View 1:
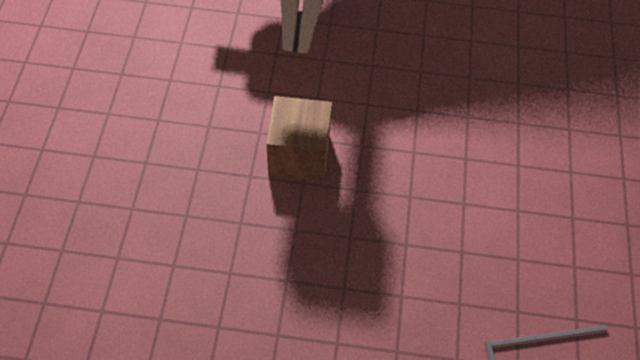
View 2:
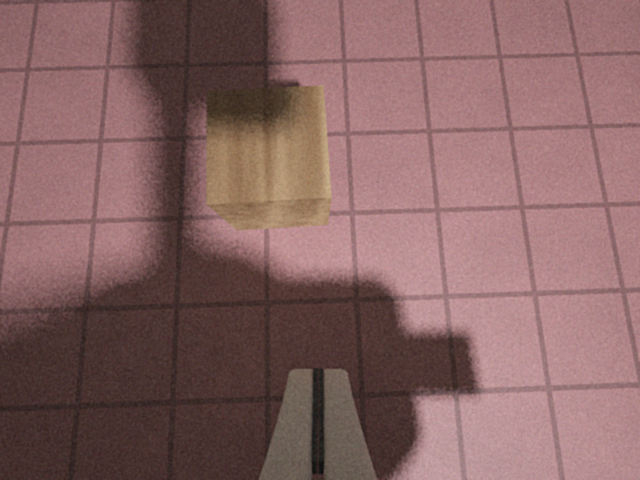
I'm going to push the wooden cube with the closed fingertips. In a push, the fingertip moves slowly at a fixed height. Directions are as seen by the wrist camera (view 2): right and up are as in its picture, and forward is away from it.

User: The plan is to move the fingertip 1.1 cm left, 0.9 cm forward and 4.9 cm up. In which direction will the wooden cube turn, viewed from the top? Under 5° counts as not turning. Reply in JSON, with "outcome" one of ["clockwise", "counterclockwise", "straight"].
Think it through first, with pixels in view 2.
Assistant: The push goes from (318, 373) to (282, 201).
In view 2, it goes mostly up.
The center of mass is at (274, 166).
The push's line passes through the center of mass.
Pushing up, through the center of mass, slides it with almost no turn.
Answer: {"outcome": "straight"}

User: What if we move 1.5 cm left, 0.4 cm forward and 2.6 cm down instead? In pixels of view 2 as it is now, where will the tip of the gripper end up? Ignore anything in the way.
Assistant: (267, 456)

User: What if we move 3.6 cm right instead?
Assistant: (445, 373)

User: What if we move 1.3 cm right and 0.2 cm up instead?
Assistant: (366, 366)
